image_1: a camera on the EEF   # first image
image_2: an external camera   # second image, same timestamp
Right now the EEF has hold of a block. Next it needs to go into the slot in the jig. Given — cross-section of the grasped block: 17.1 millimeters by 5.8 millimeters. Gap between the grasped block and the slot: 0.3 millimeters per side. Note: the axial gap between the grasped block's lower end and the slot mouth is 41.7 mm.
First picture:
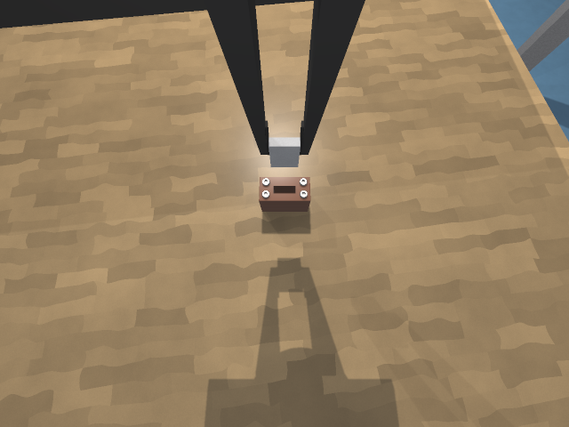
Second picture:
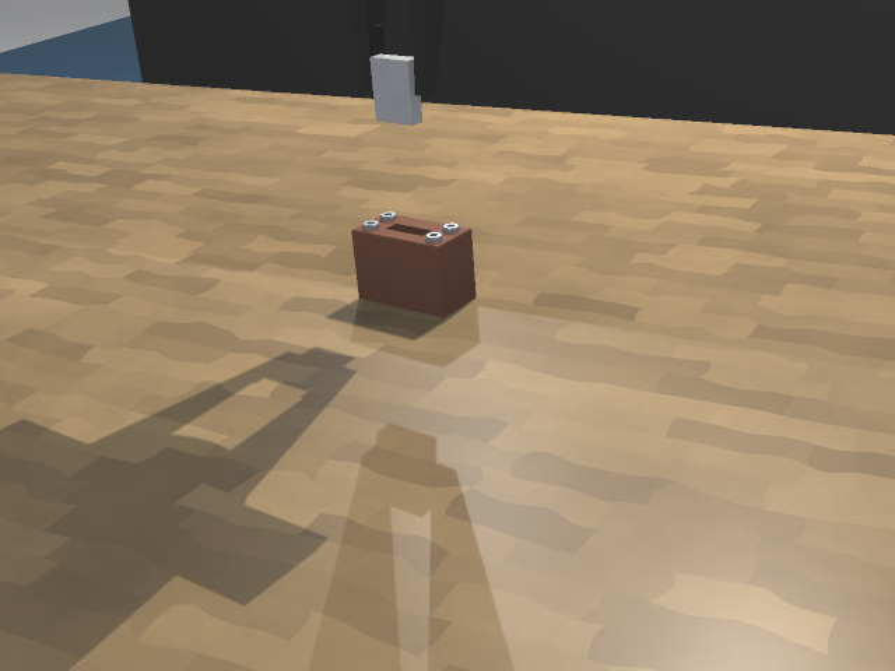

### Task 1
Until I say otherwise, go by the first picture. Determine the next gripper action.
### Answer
It's lined up and straight, so guide it straight in.
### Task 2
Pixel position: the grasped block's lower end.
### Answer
(284, 163)
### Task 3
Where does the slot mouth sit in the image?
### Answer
(284, 189)
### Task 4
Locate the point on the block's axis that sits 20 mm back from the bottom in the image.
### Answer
(284, 145)
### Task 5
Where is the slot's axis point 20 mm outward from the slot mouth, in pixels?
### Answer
(284, 178)
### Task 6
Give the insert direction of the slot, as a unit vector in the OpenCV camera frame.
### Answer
[0.00, 0.30, 0.95]
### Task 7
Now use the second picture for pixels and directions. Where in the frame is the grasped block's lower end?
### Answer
(399, 121)
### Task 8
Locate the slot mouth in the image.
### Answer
(409, 229)
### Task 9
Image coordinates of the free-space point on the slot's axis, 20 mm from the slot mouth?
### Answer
(404, 178)
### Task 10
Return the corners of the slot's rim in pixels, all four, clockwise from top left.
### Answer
(385, 228), (396, 223), (433, 230), (422, 236)
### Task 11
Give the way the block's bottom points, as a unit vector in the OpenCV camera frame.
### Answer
[0.07, 0.90, 0.42]
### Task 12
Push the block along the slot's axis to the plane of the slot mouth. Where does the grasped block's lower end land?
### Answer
(409, 229)
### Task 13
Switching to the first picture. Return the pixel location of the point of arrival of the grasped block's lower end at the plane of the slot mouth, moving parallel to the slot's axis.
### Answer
(284, 189)
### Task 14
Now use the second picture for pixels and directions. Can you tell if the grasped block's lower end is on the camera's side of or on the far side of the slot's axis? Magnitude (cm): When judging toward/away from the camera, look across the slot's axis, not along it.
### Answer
0.00 cm
